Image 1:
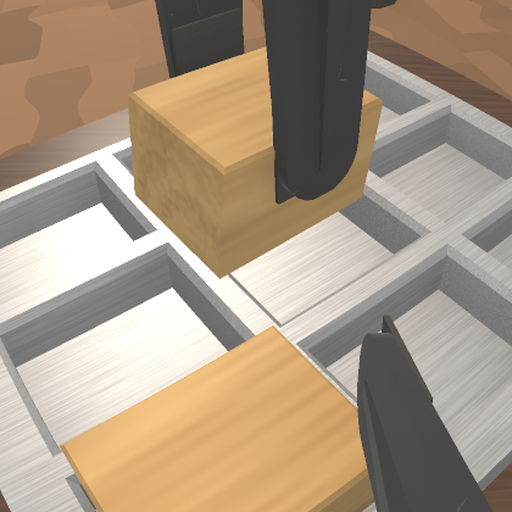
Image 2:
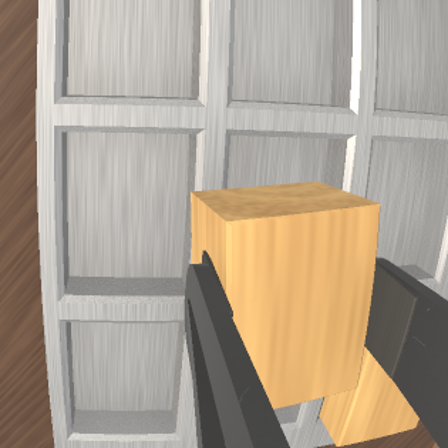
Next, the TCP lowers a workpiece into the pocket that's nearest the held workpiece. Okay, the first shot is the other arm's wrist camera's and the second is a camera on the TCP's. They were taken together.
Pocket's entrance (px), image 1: [310, 232]
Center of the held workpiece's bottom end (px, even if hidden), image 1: [249, 198]
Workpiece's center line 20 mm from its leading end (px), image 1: [254, 139]
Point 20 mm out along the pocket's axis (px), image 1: [313, 177]
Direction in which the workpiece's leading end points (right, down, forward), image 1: [-0.08, 0.76, 0.65]
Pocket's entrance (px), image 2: [286, 220]
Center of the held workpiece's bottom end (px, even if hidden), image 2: [254, 270]
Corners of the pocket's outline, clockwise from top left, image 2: [232, 136], [350, 140], [329, 291], [219, 297]
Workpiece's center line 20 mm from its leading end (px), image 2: [281, 297]
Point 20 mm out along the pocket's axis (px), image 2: [311, 242]
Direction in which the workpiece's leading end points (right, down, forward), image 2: [-0.11, -0.13, 0.99]
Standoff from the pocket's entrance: 10.6 mm
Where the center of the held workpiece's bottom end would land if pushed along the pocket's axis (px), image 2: [245, 257]
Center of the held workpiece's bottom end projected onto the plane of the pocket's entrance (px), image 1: [250, 226]
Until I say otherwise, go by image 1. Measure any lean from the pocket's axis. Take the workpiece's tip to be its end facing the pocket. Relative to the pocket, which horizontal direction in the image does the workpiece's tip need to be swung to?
Right
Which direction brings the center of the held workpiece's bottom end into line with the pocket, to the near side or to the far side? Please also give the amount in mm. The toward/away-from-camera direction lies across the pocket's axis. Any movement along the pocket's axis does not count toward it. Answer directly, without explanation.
Near side, 2.5 mm
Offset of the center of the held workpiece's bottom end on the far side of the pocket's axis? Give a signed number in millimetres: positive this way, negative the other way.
2.5
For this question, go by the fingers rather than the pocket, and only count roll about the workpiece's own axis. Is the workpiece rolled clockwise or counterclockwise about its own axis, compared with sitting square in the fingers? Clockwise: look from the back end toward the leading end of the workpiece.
Counterclockwise
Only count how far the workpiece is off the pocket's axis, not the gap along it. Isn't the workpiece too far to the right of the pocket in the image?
No
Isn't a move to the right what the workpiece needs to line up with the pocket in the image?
Yes
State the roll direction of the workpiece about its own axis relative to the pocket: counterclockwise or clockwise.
Counterclockwise
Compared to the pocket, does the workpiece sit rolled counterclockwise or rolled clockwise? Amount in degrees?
Counterclockwise, 4 degrees
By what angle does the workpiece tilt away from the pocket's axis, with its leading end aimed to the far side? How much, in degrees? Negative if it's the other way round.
1
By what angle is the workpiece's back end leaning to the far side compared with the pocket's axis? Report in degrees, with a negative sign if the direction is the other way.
-1
